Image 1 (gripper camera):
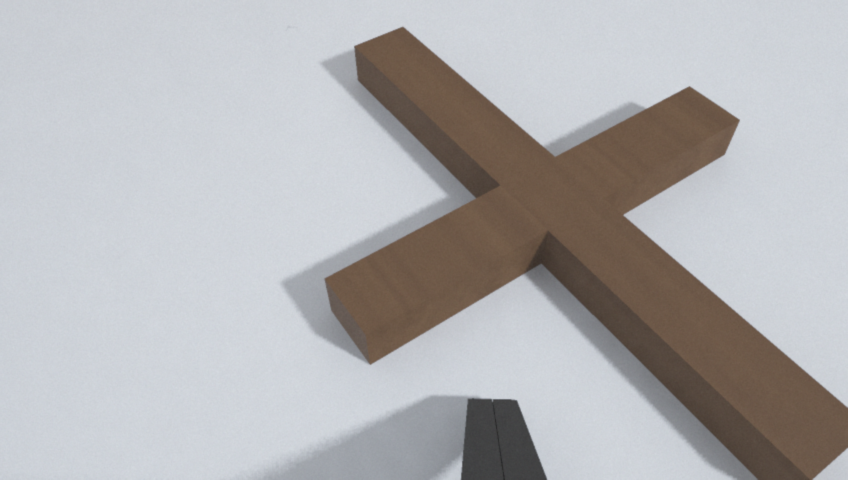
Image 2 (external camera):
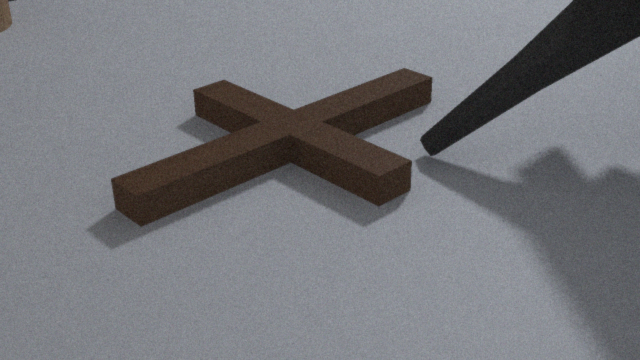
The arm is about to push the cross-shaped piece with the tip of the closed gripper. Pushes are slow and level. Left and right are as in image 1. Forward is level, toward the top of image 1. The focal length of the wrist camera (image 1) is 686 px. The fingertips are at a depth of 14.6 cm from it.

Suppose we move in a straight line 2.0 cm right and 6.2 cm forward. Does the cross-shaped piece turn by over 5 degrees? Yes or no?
No

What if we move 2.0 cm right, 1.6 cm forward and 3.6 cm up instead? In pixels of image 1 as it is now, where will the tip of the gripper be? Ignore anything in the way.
(603, 242)

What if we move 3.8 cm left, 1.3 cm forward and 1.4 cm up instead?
(307, 323)

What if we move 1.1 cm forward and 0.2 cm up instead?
(489, 358)
